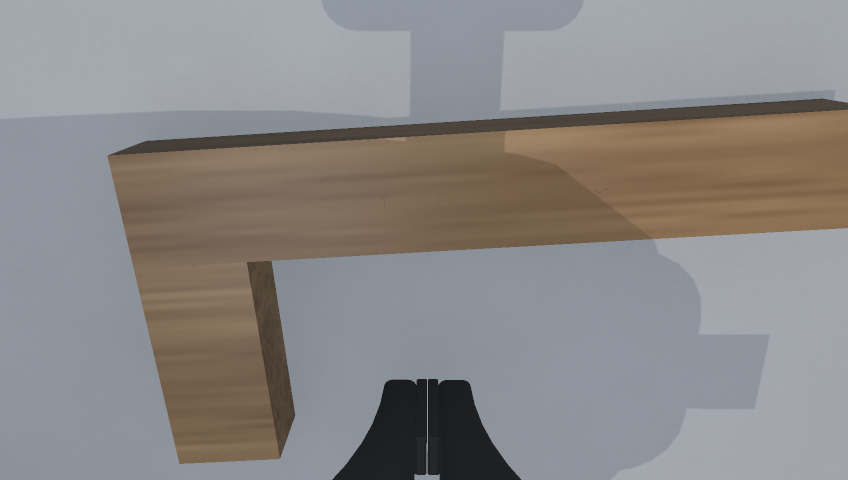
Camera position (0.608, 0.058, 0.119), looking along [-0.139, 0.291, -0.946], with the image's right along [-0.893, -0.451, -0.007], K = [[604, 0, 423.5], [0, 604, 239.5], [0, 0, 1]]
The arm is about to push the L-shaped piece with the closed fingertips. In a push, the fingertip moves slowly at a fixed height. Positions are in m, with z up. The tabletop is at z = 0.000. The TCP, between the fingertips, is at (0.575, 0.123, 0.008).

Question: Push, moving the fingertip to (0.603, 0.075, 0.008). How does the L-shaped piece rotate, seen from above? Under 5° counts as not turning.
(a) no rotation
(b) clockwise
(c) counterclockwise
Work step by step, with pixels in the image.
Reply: The push goes from (427, 394) to (407, 134).
In the image, it goes mostly up.
The center of mass is at (414, 227).
The push's line passes through the center of mass.
Pushing up, through the center of mass, slides it with almost no turn.
Answer: a

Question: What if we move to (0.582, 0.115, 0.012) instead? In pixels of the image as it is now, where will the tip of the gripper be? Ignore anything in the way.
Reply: (414, 361)

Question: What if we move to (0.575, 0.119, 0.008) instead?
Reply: (435, 381)
